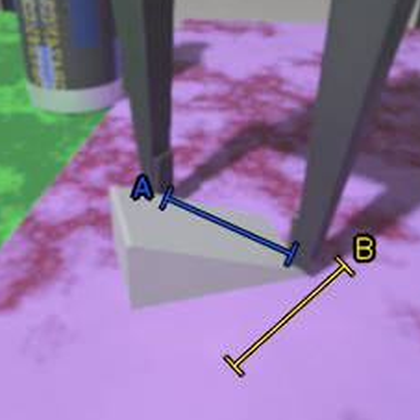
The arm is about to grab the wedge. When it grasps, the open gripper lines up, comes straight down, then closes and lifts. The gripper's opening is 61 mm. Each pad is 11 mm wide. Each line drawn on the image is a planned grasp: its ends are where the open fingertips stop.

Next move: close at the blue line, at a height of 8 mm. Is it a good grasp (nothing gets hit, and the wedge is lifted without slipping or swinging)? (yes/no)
no
